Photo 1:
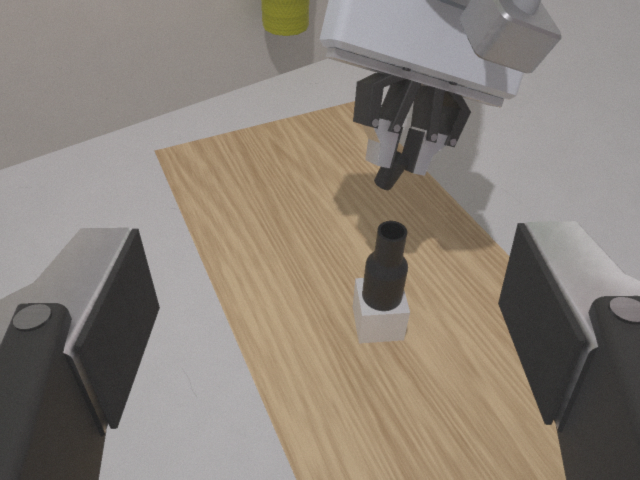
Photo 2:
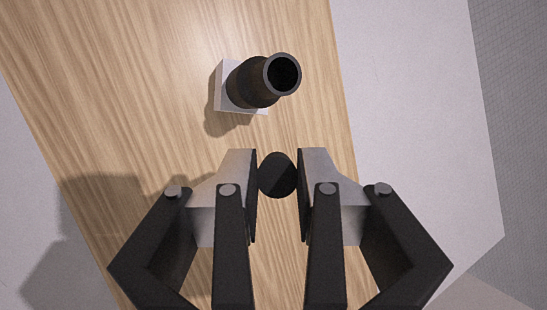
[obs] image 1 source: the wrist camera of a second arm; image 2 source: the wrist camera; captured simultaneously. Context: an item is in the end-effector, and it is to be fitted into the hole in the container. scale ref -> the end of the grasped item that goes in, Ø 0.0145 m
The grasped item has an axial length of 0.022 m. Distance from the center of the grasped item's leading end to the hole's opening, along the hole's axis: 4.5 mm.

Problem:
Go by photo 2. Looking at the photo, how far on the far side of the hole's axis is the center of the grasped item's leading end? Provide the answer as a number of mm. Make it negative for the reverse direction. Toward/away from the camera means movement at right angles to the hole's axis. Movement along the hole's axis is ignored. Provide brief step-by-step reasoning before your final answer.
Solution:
Photo 2: tip at (277, 165), hole at (283, 74)
Photo 1: tip at (382, 183), hole at (392, 231)
Let g be the gap along the axis, d the offset away from photo 2's camera, and s the offset downward in photo 2
s ≈ 40.3 mm
In photo 2 it looks -14.8 mm out along the axis: 0.41 g + 0.83 d - 0.39 s = -14.8
In photo 1 it looks 30.2 mm out along the axis: 0.72 g - 0.21 d + 0.66 s = 30.2
Solving: g = 4.7 mm, d = -1.2 mm
Answer: -1.2
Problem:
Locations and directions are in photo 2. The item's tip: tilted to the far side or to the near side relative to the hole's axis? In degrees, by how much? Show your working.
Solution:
Tip at (277, 165)
20 mm back along its center line: (277, 176)
If it were straight, that would be at (296, 176)
The difference has a component of 17.9 px to the near side
At about 2.47 px/mm, that's 17.9 / 2.47 = 7.2 mm
Its rear end leans asin(7.2 / 20) = 21° that way, so its tip points to the far side
Answer: far side, 21°
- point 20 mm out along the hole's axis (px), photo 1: (396, 207)
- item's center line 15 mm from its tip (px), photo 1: (393, 166)
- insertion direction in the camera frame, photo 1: [-0.02, 0.70, 0.72]
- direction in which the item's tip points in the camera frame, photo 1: [-0.37, 0.68, 0.63]
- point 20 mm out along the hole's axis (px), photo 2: (304, 66)
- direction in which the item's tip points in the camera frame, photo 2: [0.01, -0.15, 0.99]
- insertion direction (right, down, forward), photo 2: [-0.35, -0.16, 0.92]
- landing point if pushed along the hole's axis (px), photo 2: (273, 164)
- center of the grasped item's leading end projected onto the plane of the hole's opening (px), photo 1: (382, 188)
